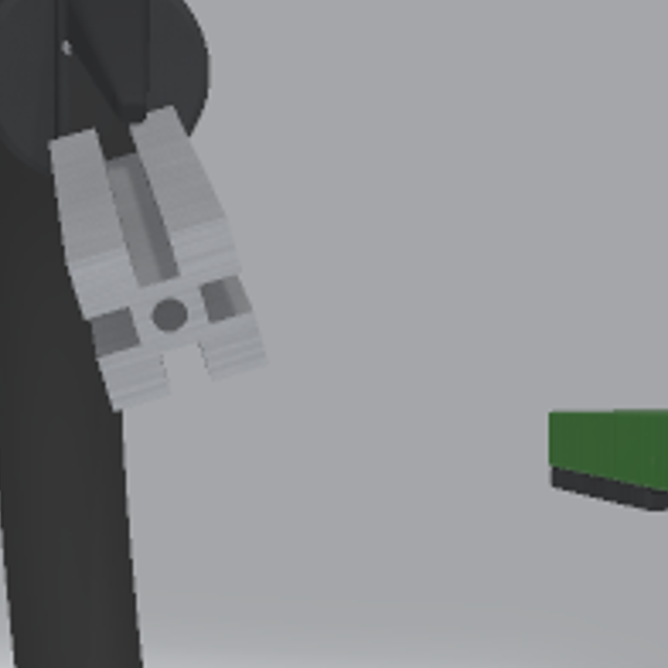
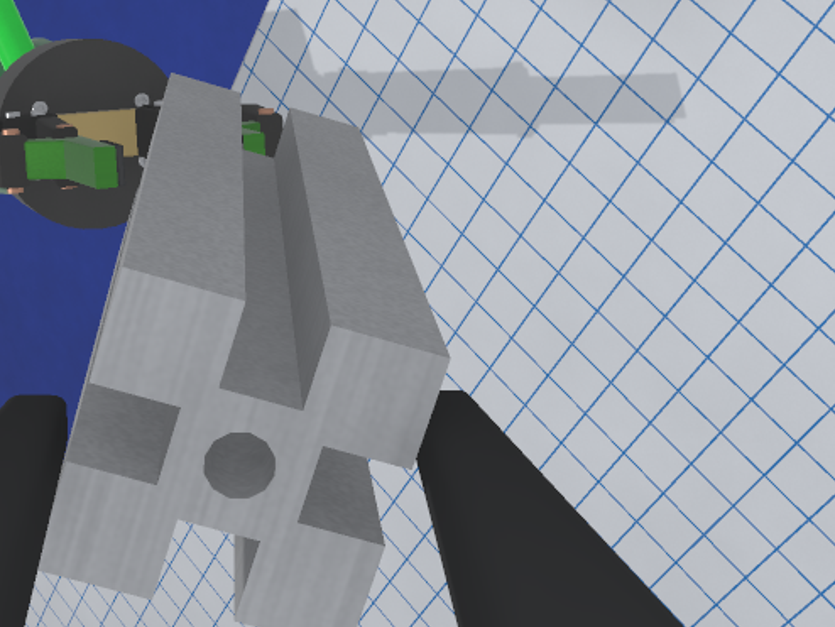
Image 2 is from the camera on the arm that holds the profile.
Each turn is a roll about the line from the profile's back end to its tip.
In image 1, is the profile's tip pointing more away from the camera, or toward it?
Toward
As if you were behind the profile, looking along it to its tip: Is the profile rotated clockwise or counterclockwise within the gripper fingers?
Clockwise
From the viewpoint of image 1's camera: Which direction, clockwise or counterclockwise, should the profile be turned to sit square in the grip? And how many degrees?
Clockwise, 17°
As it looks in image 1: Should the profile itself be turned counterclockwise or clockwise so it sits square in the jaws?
Clockwise
